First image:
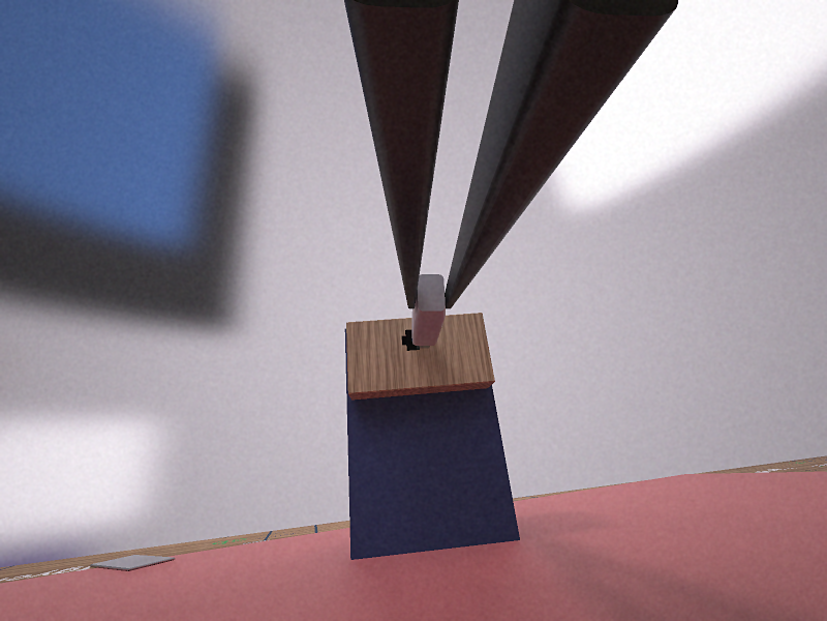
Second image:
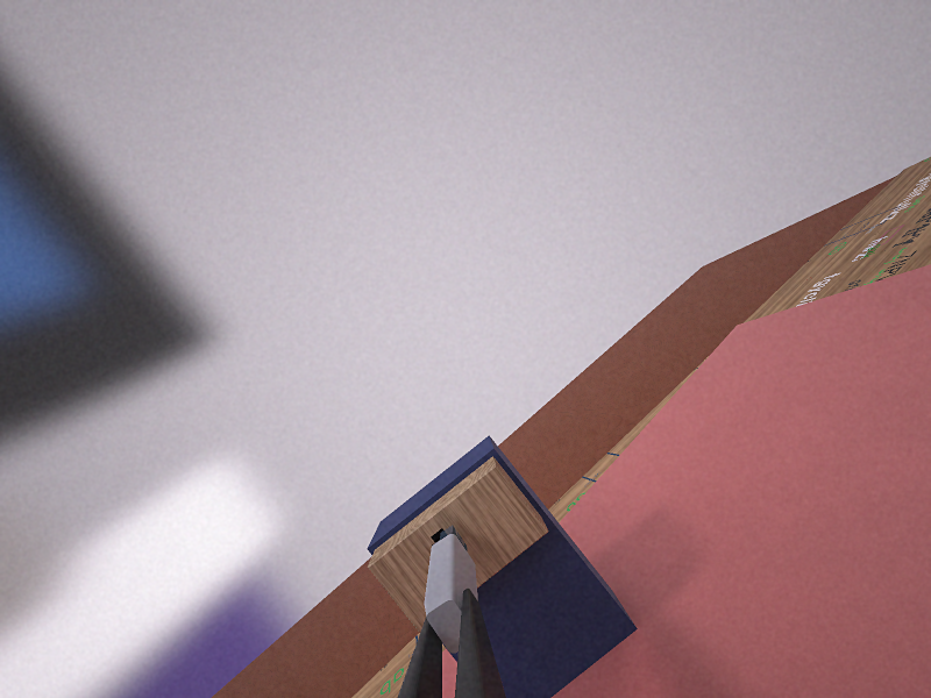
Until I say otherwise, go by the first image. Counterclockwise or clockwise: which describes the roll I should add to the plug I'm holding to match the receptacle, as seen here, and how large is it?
Counterclockwise, 5°.
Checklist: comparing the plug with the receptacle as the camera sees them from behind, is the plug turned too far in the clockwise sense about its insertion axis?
Yes
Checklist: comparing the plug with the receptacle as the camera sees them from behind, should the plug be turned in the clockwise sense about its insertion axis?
No
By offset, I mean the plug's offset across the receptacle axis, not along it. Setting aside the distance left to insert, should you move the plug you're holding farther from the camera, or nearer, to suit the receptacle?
Nearer
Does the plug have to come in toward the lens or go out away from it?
in
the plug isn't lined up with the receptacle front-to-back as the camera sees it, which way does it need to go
forward, toward the camera
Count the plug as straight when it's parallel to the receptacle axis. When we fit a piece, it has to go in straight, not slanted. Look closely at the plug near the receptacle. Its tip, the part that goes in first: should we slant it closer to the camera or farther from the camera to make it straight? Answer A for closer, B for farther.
A
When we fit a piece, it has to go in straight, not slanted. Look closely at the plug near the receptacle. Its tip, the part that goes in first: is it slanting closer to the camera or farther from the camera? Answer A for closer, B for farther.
B
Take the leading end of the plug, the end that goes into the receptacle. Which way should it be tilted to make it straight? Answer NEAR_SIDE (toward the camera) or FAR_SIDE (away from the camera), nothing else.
NEAR_SIDE
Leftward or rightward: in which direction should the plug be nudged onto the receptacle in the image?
Leftward
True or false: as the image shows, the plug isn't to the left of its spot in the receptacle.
True
